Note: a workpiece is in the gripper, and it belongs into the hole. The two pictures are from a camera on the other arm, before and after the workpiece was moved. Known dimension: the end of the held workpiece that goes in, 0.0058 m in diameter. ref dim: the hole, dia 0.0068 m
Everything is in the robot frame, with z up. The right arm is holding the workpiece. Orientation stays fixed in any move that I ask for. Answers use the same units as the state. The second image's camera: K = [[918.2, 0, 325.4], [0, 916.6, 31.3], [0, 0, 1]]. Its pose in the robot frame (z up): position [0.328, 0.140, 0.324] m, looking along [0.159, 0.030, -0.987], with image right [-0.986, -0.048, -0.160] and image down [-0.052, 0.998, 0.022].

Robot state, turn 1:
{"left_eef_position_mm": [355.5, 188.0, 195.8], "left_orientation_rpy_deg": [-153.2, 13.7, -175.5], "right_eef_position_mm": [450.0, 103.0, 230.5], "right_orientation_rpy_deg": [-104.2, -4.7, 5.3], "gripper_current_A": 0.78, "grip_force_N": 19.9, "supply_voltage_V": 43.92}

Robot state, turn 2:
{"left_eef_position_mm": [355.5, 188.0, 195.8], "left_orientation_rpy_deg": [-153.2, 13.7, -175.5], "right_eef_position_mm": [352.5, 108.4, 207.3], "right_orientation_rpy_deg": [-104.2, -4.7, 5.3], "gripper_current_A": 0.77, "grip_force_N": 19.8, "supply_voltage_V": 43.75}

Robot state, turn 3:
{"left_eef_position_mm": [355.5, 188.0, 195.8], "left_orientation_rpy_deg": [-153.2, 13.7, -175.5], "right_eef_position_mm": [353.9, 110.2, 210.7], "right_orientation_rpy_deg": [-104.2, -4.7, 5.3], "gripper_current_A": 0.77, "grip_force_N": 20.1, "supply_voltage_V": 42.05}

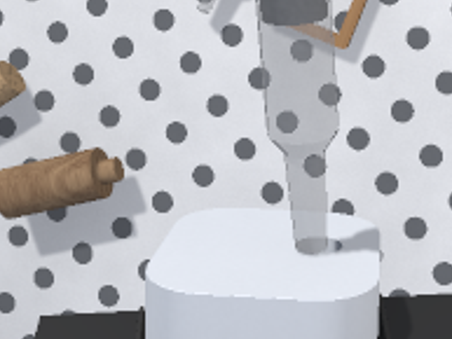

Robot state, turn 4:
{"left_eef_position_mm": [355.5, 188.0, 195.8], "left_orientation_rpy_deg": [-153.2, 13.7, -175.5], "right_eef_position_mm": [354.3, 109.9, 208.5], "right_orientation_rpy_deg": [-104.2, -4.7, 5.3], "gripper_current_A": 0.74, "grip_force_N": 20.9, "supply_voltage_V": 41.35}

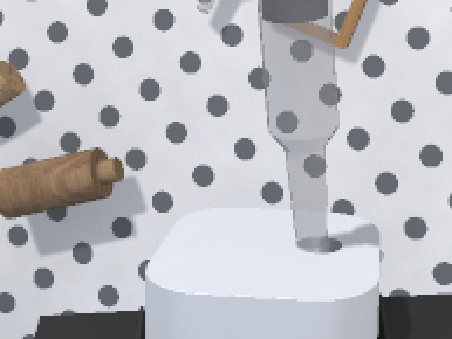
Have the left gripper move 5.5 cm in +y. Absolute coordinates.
[355.5, 243.0, 195.8]
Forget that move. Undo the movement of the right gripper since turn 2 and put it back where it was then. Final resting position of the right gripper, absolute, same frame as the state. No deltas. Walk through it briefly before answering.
Now at [354.3, 109.9, 208.5]
Move by [-1.8, -1.5, -1.2]
x: 354.3 - 1.8 = 352.5
y: 109.9 - 1.5 = 108.4
z: 208.5 - 1.2 = 207.3
So: [352.5, 108.4, 207.3]
